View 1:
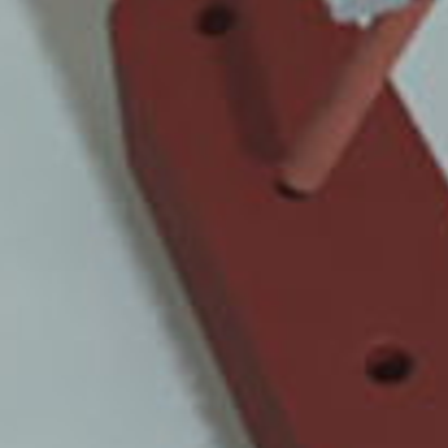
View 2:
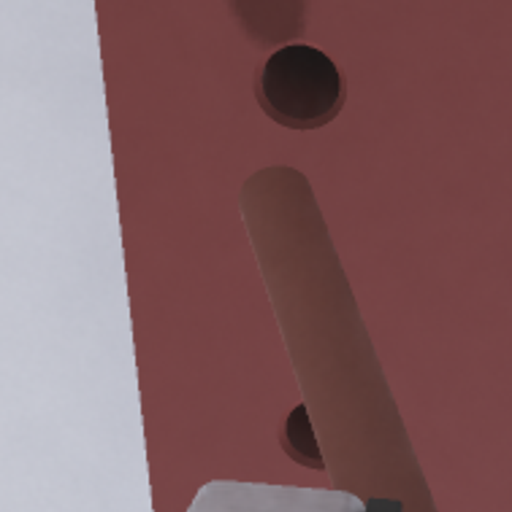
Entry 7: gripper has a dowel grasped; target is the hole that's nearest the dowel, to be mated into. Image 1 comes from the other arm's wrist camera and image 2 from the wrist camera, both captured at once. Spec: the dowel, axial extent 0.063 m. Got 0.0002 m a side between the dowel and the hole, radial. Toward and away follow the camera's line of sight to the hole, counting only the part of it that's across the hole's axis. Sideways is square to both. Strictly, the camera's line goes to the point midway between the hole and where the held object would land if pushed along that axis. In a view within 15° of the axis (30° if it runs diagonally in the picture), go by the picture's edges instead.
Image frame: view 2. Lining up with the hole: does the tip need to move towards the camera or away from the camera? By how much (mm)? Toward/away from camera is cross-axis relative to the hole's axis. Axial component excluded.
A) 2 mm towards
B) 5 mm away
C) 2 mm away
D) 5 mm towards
D
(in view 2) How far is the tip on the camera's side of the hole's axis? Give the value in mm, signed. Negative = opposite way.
-5
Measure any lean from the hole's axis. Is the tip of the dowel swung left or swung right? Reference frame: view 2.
It's swung left.
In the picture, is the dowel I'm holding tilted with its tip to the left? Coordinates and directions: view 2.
Yes
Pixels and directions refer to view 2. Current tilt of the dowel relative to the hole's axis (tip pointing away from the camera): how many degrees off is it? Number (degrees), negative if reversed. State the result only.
-2
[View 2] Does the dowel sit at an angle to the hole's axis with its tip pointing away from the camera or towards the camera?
towards
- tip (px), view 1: x=302, y=174
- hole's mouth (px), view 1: x=295, y=178
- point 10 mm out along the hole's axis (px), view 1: x=293, y=130
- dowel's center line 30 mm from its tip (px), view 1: x=389, y=30
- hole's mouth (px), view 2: x=300, y=85
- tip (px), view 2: x=275, y=198
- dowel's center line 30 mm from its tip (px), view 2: x=376, y=476
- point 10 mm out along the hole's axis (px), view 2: x=281, y=139
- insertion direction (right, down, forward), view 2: [0.03, -0.54, 0.84]
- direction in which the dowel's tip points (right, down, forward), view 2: [-0.27, -0.64, 0.72]
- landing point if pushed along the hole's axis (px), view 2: x=290, y=153
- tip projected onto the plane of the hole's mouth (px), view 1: x=303, y=211
